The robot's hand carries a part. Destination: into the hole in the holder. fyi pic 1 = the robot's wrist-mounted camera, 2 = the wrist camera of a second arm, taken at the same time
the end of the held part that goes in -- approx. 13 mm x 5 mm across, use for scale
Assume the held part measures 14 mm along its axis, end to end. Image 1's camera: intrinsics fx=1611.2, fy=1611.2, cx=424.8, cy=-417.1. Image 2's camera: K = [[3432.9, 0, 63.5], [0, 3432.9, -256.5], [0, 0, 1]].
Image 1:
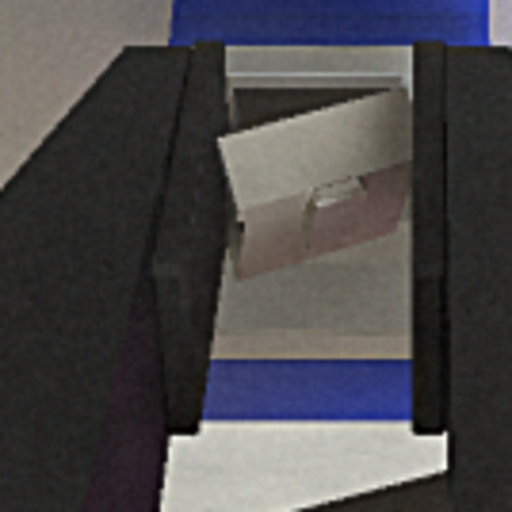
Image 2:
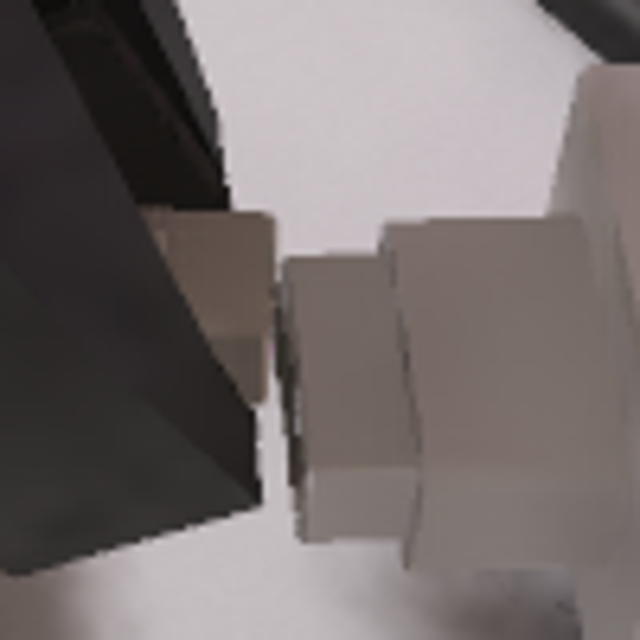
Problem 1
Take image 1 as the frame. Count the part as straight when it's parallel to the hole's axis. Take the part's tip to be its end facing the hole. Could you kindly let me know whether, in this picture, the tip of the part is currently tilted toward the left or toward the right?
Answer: The tip is tilted toward the left.
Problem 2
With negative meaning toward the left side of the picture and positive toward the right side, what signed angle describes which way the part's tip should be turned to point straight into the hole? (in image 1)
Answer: +9°
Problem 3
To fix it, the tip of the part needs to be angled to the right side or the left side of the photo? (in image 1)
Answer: It needs to be angled to the right side.
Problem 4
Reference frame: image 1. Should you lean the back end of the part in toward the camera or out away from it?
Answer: toward
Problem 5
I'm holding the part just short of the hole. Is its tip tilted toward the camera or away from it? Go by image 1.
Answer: Toward the camera.
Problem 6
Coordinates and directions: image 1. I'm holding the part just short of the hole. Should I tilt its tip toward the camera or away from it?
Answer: Away from the camera.
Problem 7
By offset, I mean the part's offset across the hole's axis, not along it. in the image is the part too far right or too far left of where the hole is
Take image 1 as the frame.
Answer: too far left
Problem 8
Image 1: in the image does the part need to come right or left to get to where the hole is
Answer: right
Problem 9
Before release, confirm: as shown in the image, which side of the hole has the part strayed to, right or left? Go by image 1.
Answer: Left
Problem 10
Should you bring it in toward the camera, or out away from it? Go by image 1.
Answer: Out away from it
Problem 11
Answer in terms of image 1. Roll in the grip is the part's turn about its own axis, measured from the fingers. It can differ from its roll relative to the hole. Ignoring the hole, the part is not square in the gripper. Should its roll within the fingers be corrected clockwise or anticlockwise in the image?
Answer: Clockwise
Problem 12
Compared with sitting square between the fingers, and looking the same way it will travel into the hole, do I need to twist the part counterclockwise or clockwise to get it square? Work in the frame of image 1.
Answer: clockwise
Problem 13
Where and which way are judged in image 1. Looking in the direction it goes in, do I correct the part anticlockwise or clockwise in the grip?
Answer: clockwise
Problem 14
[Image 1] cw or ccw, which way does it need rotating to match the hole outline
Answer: cw
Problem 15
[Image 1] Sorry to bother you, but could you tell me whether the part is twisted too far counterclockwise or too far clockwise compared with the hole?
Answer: Counterclockwise
